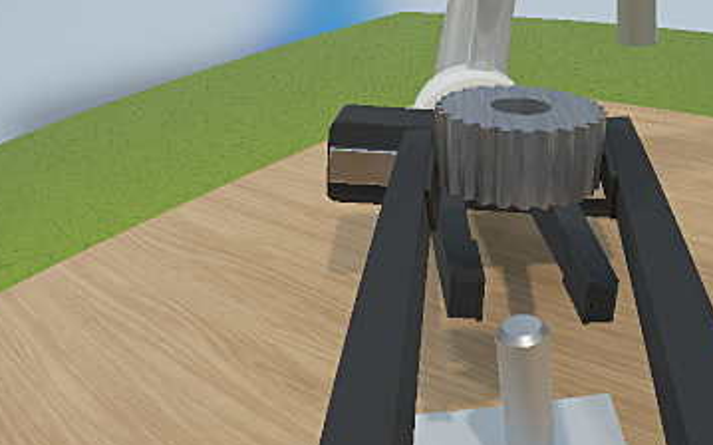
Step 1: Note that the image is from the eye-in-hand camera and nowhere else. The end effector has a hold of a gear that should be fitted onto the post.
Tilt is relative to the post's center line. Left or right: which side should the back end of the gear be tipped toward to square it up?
Left
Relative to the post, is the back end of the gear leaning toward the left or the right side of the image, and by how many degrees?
Toward the right side, 6 degrees
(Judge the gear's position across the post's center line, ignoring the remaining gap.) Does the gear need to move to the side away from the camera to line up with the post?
No
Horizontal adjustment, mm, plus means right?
-1.6 mm
